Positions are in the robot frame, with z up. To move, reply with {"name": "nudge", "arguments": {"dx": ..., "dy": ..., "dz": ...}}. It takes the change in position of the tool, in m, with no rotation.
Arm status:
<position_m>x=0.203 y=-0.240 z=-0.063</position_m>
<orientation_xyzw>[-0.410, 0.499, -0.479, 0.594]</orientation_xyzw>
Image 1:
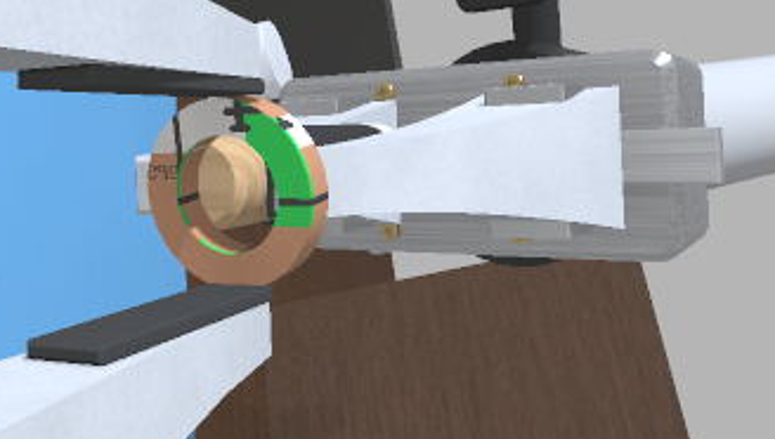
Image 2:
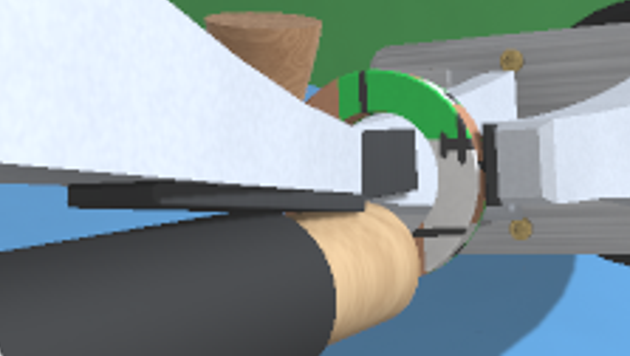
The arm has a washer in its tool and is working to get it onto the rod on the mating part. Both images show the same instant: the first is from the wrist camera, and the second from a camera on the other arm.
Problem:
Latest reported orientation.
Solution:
[-0.410, 0.499, -0.479, 0.594]
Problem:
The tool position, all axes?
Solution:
x=0.203 y=-0.240 z=-0.063
